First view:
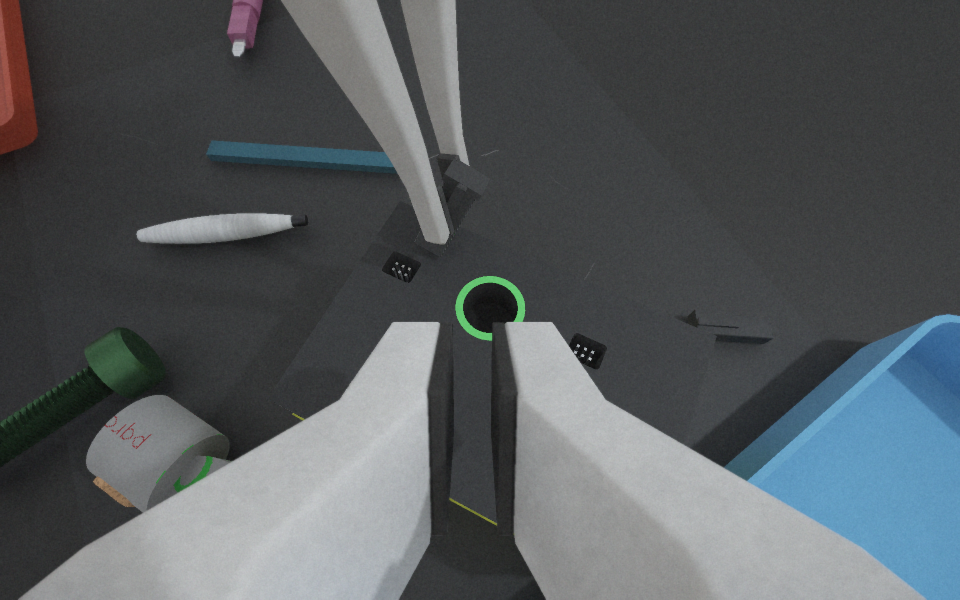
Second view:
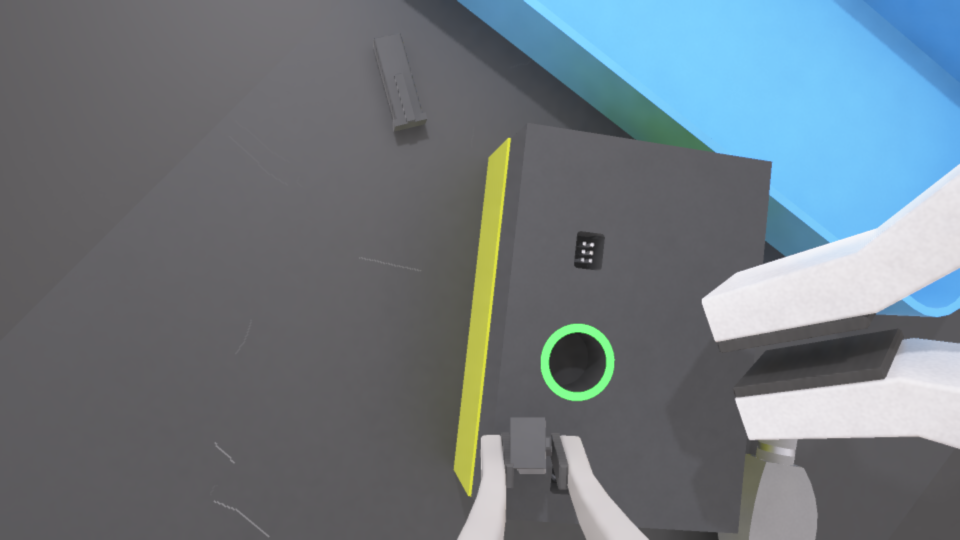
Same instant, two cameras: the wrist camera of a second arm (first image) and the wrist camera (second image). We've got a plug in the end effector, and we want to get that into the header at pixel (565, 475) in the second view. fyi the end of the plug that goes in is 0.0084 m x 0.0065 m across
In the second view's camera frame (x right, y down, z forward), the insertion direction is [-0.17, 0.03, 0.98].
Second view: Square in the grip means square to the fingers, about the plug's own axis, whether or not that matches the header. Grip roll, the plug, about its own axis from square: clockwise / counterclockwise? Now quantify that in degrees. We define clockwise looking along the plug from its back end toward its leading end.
0 degrees

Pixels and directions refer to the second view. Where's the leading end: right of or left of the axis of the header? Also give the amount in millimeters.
Left, 8.9 mm

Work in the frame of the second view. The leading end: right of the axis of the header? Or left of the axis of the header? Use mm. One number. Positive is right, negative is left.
-8.9

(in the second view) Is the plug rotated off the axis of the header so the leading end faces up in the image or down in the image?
Down

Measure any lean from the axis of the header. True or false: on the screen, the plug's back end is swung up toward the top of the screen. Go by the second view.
True

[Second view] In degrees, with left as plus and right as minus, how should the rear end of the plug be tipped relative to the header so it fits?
-15°

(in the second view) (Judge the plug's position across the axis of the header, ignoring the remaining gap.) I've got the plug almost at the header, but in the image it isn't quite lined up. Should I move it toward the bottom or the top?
bottom

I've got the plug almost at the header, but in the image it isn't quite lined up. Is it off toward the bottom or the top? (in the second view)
top

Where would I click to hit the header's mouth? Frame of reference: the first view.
x=401, y=266

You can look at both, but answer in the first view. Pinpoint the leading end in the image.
x=431, y=242

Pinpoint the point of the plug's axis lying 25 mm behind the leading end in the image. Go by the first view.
x=465, y=181

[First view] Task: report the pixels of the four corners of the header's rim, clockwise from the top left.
x=393, y=250, x=422, y=263, x=409, y=284, x=380, y=270

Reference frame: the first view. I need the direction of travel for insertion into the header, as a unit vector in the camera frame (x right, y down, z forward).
[0.00, 0.41, 0.91]

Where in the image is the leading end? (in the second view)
x=532, y=455

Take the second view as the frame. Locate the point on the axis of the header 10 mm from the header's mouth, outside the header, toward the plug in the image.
x=578, y=486

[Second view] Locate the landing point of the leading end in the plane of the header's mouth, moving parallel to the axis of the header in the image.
x=530, y=453

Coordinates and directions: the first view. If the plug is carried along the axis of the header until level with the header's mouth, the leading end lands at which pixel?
x=431, y=246

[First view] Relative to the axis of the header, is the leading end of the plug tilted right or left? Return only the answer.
Left

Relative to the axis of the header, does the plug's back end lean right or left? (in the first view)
Right

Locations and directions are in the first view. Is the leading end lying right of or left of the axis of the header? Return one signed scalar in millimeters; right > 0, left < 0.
9.5

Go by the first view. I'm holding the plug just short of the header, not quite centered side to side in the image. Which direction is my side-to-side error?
Rightward.
